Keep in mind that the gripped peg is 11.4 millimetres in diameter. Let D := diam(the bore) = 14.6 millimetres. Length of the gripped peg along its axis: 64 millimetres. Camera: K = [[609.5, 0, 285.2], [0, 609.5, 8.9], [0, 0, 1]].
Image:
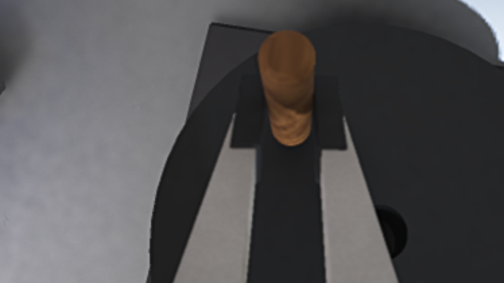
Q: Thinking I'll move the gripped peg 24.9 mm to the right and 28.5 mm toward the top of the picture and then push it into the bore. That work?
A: Not yet. That move goes the wrong way. Tilt the gripped peg's back end 3° toward the top of the picture, pivoting on its leading end. Move the gripped peg 24.9 mm to the right and 28.5 mm toward the bottom of the picture. Then slide it straight in.
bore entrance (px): (381, 232)
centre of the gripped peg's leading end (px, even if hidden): (291, 126)
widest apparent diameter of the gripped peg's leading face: 28 px
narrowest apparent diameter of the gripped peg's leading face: 27 px
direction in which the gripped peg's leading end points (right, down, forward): [0.02, 0.40, 0.92]
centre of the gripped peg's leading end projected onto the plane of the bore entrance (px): (291, 130)
